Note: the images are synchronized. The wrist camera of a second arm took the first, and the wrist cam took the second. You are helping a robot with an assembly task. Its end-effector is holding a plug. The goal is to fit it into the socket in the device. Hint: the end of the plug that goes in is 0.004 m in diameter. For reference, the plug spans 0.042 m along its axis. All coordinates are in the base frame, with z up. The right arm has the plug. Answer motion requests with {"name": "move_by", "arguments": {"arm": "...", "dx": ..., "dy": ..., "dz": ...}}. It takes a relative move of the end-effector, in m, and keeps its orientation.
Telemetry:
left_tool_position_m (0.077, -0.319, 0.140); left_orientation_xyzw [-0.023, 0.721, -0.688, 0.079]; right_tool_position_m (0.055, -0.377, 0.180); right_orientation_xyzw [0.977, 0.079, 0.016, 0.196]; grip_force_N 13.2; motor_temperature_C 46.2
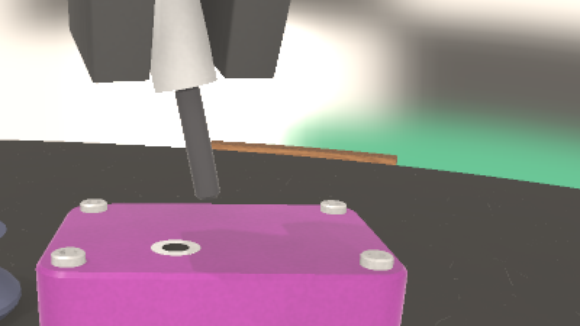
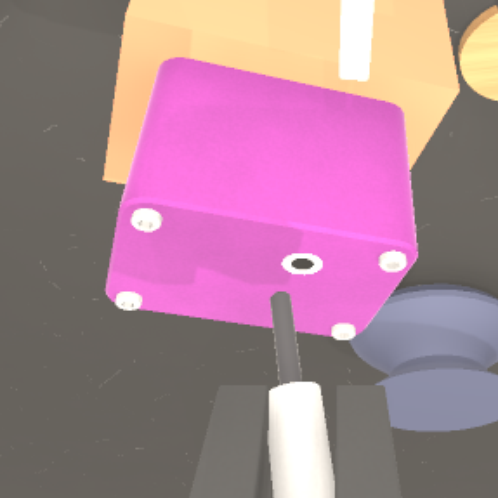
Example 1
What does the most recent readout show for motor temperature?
46.2 C
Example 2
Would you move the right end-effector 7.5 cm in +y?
{"name": "move_by", "arguments": {"arm": "right", "dx": 0.000, "dy": 0.075, "dz": 0.000}}
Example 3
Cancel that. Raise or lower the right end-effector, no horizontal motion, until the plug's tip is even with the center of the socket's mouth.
{"name": "move_by", "arguments": {"arm": "right", "dx": 0.000, "dy": 0.000, "dz": -0.010}}
